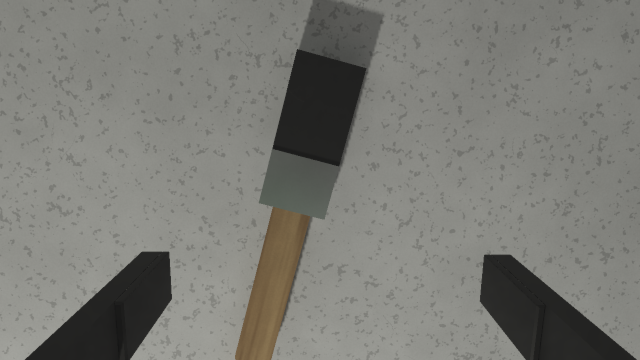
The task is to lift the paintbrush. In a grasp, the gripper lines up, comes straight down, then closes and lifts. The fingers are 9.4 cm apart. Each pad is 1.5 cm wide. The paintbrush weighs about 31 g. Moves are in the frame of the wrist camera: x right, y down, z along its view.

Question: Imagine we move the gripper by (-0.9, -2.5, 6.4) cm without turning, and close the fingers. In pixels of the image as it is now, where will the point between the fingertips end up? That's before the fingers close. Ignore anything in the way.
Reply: (304, 190)

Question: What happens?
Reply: The fingers miss it, and close on air.

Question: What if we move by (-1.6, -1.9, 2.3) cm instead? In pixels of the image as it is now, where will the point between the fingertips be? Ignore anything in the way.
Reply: (281, 208)

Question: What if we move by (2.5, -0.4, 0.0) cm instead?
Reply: (408, 262)
